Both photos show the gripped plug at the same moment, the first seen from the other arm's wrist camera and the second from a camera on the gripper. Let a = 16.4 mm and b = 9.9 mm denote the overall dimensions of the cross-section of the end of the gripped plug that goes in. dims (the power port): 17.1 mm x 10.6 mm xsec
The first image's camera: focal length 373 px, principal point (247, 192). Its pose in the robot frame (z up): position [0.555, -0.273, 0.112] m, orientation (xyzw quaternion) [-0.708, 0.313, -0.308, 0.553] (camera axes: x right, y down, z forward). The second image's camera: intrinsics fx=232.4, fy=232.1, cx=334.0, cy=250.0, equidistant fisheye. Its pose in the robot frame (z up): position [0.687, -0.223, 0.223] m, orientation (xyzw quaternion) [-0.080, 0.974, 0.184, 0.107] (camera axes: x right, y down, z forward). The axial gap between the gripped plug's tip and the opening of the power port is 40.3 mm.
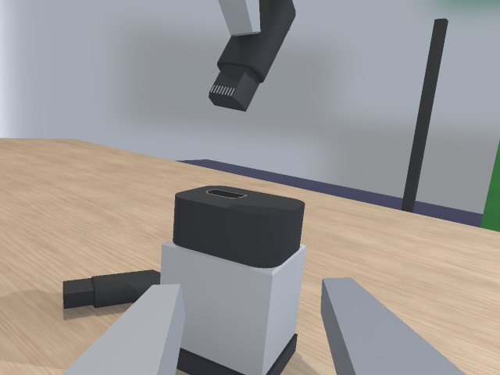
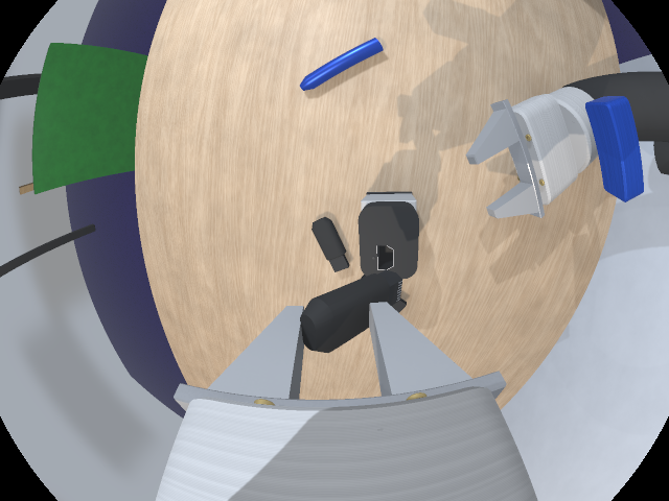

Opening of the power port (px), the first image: (224, 193)
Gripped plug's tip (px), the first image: (225, 102)
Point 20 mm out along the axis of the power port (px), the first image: (228, 149)
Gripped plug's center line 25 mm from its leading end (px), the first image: (249, 54)
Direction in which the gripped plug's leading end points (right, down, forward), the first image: [-0.41, 0.88, -0.23]
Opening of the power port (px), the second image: (385, 258)
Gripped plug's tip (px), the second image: (393, 287)
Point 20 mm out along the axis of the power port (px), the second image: (384, 270)
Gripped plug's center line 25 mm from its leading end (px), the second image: (363, 303)
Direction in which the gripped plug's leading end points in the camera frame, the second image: [0.70, -0.18, 0.69]
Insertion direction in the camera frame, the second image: [0.24, -0.34, 0.91]
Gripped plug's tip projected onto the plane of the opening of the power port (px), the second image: (393, 258)
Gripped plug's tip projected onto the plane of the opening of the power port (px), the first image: (217, 195)
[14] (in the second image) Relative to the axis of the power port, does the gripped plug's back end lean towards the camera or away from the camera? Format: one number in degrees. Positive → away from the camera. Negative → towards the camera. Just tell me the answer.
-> -7
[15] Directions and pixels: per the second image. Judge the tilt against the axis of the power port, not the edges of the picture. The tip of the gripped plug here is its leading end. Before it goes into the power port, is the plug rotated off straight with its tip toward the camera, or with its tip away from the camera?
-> It's rotated with its tip away from the camera.
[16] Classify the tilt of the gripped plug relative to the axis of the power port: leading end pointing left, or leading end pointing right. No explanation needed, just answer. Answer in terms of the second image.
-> Right
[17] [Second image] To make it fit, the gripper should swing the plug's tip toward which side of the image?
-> Left
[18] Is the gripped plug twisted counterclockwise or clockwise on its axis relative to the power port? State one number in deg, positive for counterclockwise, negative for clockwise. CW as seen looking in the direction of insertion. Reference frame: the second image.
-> -2
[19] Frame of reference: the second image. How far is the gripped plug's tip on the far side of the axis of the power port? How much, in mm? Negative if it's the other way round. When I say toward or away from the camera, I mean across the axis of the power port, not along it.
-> -0.3
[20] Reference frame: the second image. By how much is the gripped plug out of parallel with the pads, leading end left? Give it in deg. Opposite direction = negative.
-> -45
